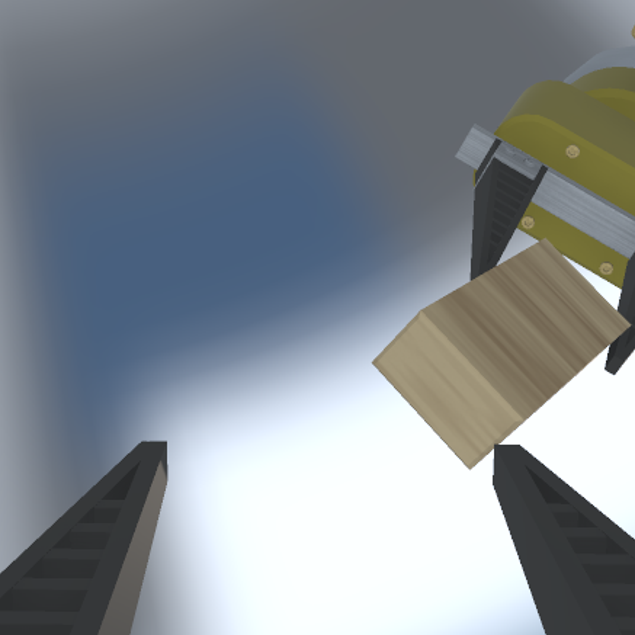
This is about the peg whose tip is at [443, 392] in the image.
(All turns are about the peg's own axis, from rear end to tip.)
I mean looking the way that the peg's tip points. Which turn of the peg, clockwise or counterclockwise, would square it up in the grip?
Clockwise

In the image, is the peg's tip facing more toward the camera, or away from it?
Toward
